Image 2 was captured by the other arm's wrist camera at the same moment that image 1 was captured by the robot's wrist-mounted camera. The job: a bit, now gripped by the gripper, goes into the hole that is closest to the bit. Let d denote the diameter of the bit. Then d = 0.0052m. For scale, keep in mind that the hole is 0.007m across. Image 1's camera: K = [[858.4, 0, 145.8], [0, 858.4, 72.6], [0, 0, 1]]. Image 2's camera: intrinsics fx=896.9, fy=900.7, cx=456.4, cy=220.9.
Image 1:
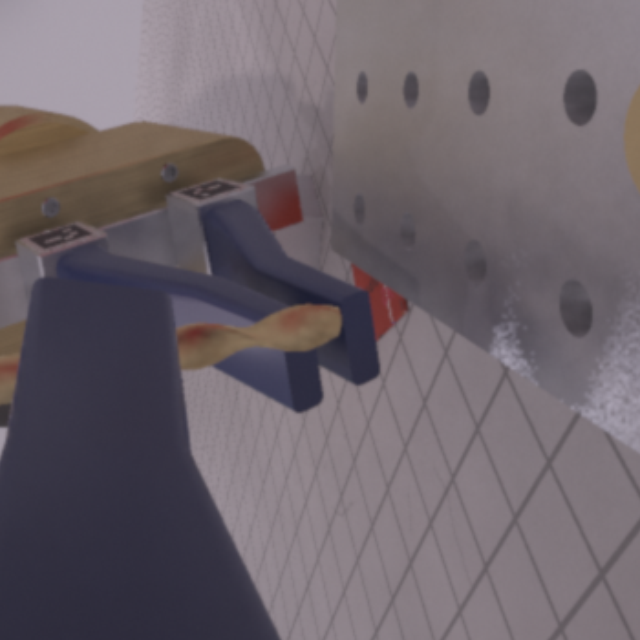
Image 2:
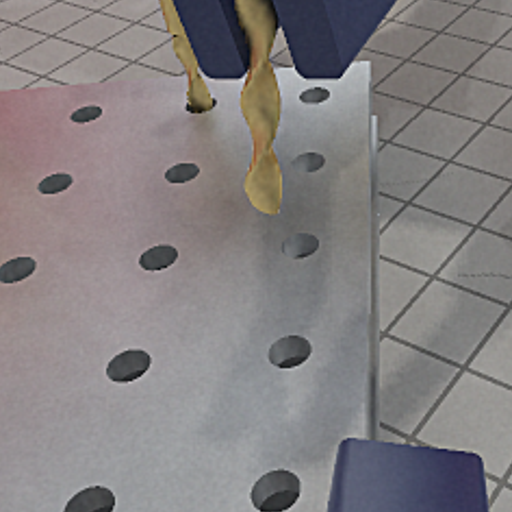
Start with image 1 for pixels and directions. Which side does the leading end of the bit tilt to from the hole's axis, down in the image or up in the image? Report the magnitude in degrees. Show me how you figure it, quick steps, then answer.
Leading end at (336, 321)
30 mm back along its center line: (87, 365)
If it were straight, that would be at (84, 323)
The difference has a component of 42.4 px down in the image
At about 9.05 px/mm, that's 42.4 / 9.05 = 4.7 mm
Its tail end leans asin(4.7 / 30) = 9° that way, so its leading end points up in the image
Answer: 9° up
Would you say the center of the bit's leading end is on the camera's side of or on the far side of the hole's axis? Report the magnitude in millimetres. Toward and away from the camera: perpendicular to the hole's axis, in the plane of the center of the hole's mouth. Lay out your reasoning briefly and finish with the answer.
Image 1: leading end at (336, 321), hole at (575, 308)
Image 2: leading end at (264, 205), hole at (289, 351)
Let g be the gap along the axis, d the offset away from image 1's camera, and s the offset downward in image 1
s ≈ 1.5 mm
In image 1 it looks 25.9 mm out along the axis: 0.85 g + 0.52 d = 25.9
In image 2 it looks 20.4 mm out along the axis: 0.69 g - 0.72 d + 0.02 s = 20.4
Solving: g = 30.1 mm, d = 0.6 mm
Answer: 0.6 mm to the far side
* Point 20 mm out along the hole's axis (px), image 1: (417, 308)
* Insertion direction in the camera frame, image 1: [1.00, 0.02, 0.09]
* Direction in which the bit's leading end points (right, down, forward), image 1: [0.98, -0.13, 0.11]
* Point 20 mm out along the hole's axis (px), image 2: (266, 259)
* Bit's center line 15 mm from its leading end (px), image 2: (260, 113)
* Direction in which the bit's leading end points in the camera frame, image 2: [-0.10, 0.78, 0.61]
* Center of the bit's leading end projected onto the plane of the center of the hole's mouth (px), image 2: (299, 351)
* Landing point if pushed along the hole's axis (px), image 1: (574, 320)
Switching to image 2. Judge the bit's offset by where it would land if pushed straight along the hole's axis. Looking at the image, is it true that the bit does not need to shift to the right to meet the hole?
Yes
